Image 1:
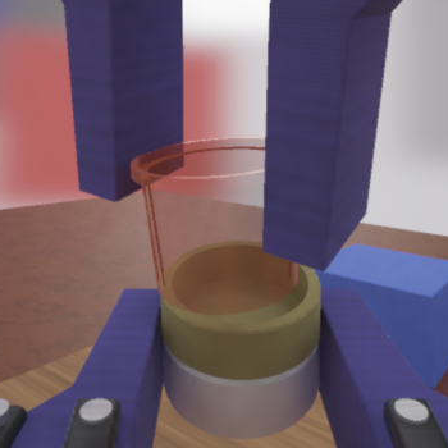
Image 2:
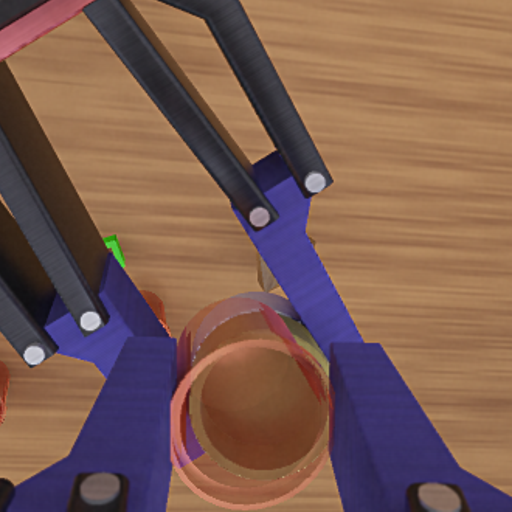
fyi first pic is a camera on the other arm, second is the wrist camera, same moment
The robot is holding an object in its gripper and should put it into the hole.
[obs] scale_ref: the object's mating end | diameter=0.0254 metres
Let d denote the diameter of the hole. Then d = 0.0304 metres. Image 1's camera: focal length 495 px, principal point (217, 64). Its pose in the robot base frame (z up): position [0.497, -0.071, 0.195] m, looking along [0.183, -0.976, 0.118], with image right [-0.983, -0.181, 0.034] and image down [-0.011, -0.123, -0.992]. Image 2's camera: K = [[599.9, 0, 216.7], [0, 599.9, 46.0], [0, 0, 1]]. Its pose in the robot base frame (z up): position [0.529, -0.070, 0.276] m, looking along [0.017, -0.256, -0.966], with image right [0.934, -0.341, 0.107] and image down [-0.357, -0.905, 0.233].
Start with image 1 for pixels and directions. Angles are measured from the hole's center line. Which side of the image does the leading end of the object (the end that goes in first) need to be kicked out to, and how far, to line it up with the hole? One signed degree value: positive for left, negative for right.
4°
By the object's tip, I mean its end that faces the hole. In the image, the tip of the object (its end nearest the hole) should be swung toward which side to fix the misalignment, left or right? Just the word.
left
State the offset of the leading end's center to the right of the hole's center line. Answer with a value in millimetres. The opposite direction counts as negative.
-2.5
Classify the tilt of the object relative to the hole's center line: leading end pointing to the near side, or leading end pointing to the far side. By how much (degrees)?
6 deg to the near side
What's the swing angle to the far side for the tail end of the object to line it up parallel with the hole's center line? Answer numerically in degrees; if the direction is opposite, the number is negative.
-6
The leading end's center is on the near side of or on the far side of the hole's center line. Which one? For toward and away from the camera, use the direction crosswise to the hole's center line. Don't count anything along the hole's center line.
near side
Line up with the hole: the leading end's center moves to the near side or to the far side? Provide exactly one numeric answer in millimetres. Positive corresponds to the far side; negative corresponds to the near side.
19.4
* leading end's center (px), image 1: (227, 276)
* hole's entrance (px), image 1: (239, 279)
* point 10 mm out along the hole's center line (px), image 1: (239, 236)
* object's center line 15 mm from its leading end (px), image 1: (221, 195)
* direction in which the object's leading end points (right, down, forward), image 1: [0.08, 1.00, 0.04]
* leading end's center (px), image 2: (234, 355)
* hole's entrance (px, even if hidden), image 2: (264, 405)
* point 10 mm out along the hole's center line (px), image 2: (268, 432)
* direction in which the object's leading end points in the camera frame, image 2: [-0.12, -0.04, 0.99]
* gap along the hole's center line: 12.3 mm
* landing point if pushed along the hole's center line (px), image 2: (232, 328)
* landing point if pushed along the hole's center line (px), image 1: (228, 338)
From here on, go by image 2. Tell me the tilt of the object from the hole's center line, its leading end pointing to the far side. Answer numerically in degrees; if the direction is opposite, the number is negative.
-4
